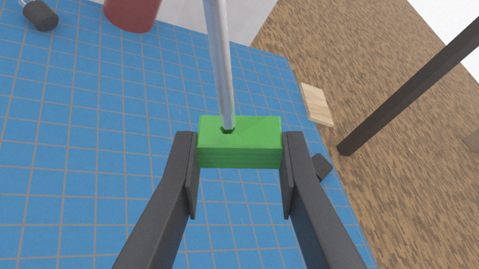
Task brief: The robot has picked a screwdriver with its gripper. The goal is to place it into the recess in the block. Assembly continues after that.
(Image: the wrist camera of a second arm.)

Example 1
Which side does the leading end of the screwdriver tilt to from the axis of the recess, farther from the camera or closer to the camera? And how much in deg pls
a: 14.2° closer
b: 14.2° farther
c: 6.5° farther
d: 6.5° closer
c
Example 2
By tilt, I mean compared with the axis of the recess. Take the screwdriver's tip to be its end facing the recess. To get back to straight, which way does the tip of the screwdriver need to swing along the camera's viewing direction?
Toward the camera
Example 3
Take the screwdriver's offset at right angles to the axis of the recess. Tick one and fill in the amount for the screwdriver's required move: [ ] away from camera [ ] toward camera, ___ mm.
Away from camera, 3.5 mm
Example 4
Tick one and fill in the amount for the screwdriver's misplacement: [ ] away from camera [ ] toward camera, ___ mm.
Toward camera, 3.5 mm
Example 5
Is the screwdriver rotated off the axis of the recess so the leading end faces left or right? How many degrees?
2.4° right
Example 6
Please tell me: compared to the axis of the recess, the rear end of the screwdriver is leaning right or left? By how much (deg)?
2.4° left
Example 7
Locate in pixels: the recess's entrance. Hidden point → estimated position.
[227, 128]
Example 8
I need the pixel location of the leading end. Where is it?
[228, 124]
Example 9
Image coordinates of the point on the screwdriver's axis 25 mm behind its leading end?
[223, 83]
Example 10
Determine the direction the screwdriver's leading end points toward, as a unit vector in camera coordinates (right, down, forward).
[0.04, 0.53, 0.85]
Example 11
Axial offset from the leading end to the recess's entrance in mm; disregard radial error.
6.6 mm
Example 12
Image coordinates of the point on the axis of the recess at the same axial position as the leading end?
[226, 118]
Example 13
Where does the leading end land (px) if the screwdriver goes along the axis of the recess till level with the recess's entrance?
[229, 135]
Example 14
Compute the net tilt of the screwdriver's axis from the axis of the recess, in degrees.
6.9
